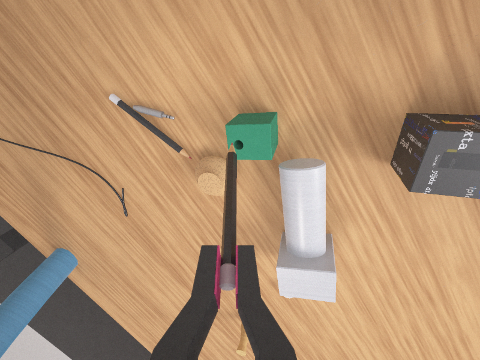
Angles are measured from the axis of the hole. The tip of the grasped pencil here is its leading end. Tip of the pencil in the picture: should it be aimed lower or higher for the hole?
lower
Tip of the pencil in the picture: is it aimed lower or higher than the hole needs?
higher
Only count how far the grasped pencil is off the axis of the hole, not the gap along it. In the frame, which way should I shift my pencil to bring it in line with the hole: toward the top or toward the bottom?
bottom
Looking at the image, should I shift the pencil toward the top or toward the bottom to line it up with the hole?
Shift it toward the bottom of the image.
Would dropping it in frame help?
Yes
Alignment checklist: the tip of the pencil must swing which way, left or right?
right
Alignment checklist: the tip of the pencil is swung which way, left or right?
left
